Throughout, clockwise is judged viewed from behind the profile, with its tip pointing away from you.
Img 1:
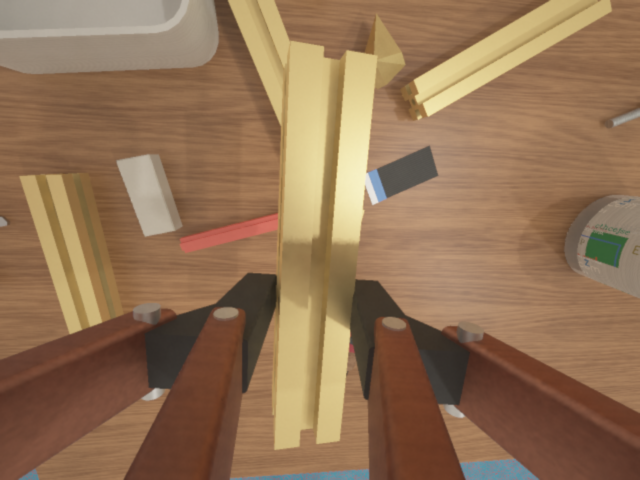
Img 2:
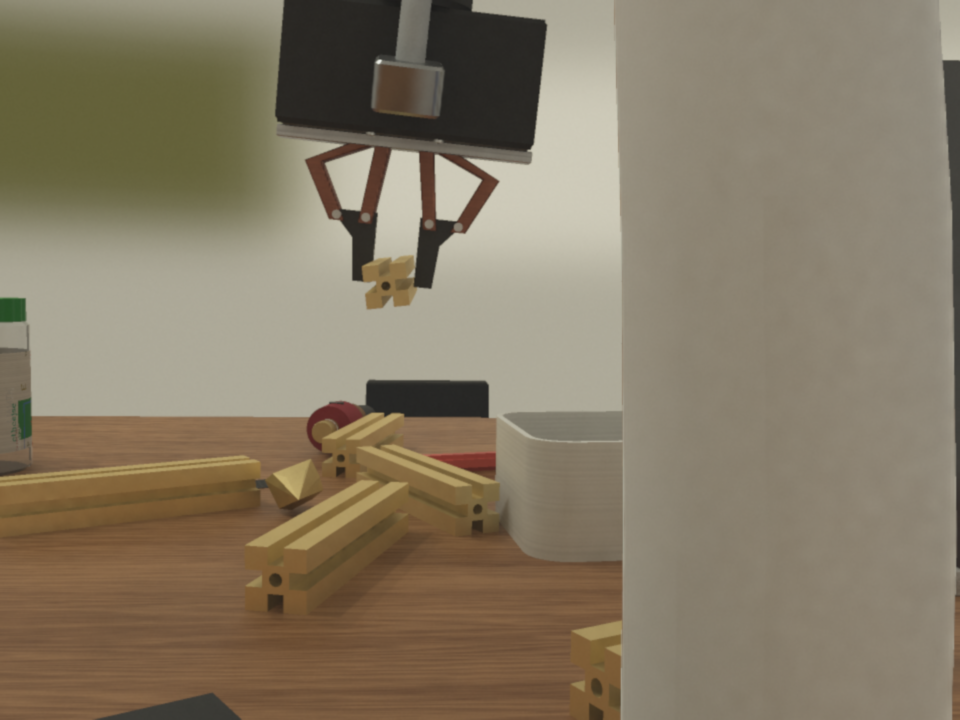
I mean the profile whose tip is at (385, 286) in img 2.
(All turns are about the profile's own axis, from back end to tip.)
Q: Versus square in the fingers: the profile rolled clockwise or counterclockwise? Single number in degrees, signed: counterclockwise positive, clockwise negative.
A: -11.7
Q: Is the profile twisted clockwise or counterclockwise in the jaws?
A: clockwise
